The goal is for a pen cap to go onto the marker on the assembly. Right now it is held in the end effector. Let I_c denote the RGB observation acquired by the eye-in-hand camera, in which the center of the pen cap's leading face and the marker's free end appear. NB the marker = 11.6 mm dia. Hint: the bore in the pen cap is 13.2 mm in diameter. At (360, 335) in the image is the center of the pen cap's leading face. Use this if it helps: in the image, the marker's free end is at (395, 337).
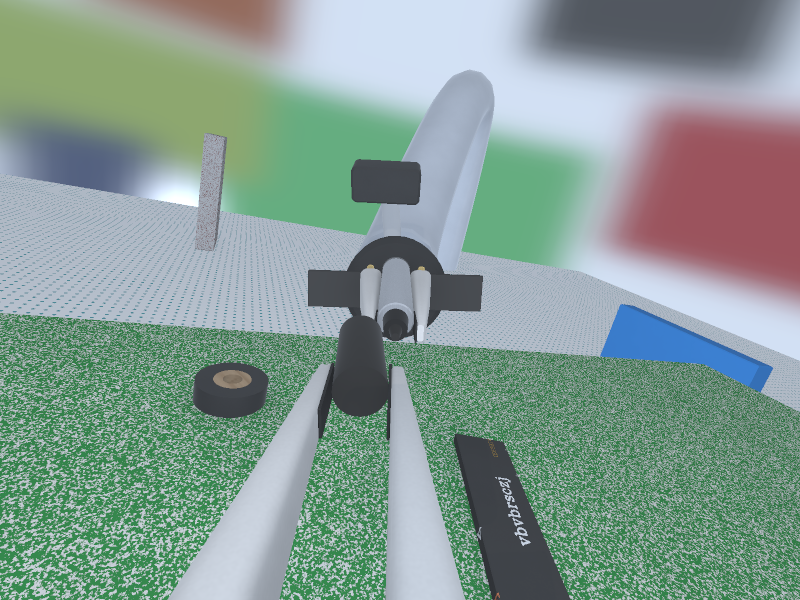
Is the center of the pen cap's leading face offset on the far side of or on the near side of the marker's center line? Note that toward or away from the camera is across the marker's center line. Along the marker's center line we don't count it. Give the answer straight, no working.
near side
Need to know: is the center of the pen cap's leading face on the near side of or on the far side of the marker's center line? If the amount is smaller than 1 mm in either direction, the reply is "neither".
near side
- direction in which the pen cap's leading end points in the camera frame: [-0.09, -0.30, 0.95]
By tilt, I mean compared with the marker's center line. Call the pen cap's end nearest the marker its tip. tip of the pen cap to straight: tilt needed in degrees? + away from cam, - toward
-3°
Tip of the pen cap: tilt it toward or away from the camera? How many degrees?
Toward, 3°
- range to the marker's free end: 17.4 cm
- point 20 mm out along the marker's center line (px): (395, 360)
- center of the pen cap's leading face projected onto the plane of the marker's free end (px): (363, 321)
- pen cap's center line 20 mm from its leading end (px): (360, 357)
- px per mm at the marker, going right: 2.4
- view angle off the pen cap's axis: 22°
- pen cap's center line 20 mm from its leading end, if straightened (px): (355, 360)
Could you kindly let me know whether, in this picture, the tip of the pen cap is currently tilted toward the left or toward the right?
The tip is tilted toward the left.
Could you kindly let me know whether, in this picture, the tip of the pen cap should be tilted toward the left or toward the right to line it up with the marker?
The tip should be tilted toward the right.
